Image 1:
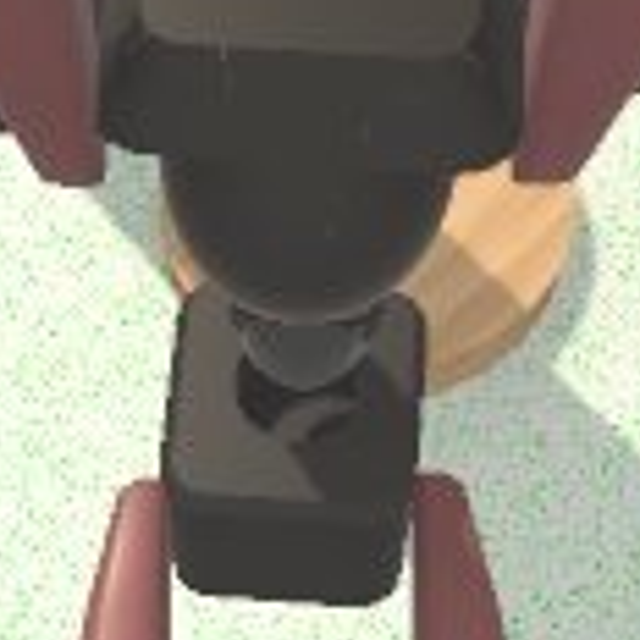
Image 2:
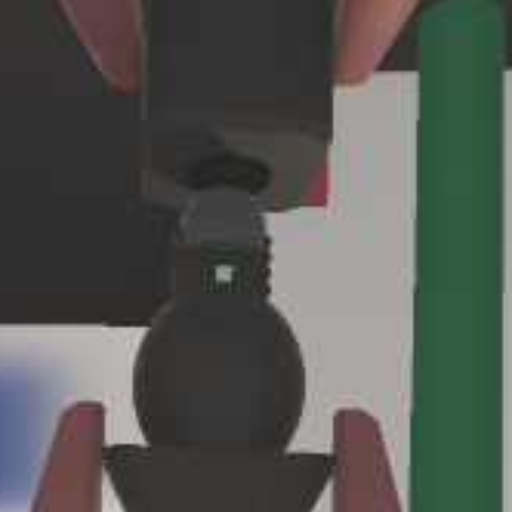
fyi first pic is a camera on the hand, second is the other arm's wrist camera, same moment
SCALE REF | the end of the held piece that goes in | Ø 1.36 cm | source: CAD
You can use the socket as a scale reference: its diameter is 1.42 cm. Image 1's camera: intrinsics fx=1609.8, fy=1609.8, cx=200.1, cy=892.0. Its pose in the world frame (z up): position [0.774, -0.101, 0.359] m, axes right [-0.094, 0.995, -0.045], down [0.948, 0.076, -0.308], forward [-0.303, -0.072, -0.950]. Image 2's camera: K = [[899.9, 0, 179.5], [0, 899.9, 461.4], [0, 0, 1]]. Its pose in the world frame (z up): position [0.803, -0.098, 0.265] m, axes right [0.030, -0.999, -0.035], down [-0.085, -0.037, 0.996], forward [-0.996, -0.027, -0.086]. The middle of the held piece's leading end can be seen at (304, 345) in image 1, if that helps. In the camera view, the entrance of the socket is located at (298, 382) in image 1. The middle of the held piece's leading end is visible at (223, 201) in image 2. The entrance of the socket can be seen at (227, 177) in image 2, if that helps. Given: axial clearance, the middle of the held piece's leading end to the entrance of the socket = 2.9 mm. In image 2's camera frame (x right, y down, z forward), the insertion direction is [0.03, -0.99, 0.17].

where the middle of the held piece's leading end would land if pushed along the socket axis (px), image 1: (303, 360)
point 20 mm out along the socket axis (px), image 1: (300, 271)

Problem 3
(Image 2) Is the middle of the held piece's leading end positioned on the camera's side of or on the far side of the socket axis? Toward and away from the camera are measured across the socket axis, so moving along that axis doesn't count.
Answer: far side
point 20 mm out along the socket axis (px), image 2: (224, 298)
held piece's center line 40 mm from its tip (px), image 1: (309, 78)
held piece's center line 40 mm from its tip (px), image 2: (216, 448)
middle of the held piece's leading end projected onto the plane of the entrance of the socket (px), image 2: (224, 185)
